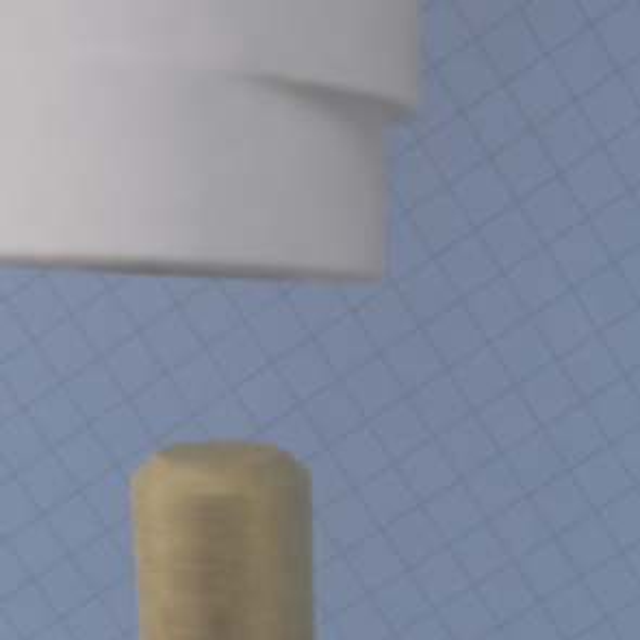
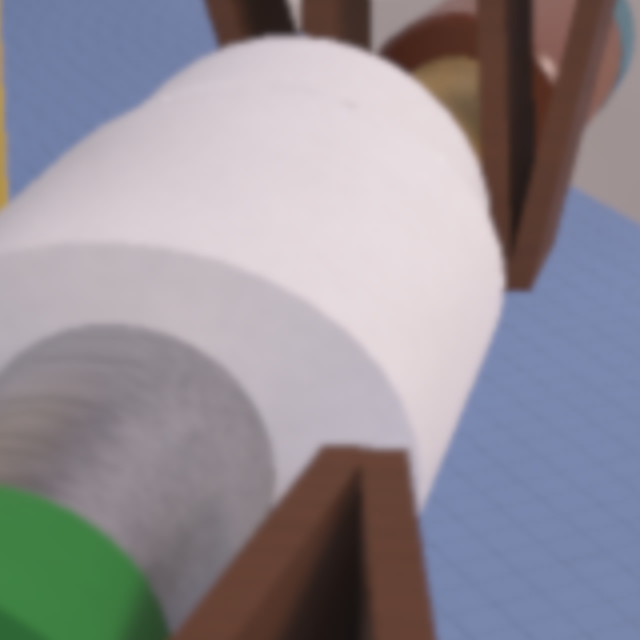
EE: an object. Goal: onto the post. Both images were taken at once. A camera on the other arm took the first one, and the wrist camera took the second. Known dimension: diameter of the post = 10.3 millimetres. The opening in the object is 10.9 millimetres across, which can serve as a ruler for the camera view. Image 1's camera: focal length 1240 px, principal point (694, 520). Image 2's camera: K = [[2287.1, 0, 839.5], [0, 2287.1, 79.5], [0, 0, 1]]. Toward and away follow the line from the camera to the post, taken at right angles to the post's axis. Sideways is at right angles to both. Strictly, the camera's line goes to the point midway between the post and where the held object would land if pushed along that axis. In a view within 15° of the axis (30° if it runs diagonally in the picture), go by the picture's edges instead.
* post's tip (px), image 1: (221, 451)
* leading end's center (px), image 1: (189, 273)
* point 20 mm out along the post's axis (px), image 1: (207, 104)
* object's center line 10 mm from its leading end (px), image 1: (184, 87)
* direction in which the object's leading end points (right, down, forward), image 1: [-0.04, 0.99, 0.15]
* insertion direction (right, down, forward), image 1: [-0.05, 0.97, 0.25]
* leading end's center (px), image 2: (302, 218)
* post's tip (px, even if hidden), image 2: (346, 230)
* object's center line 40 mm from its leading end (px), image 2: (74, 533)
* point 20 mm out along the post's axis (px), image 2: (258, 315)
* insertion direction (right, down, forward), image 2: [0.02, -0.16, 0.99]
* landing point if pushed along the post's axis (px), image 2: (346, 179)
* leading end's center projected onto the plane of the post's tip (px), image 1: (198, 461)
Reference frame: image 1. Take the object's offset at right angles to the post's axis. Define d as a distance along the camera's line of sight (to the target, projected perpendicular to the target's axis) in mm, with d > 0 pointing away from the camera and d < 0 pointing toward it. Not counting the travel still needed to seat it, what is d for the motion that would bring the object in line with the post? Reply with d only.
2.9
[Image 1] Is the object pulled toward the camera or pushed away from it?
pulled
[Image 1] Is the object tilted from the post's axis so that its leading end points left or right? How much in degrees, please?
left, 1°
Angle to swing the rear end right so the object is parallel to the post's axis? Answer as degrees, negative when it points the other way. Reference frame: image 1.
-1
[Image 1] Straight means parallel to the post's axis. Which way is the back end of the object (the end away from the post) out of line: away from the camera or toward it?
Away from the camera
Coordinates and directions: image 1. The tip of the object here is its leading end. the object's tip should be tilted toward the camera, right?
no
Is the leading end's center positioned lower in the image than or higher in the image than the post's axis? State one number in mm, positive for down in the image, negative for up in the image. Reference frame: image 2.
-3.2
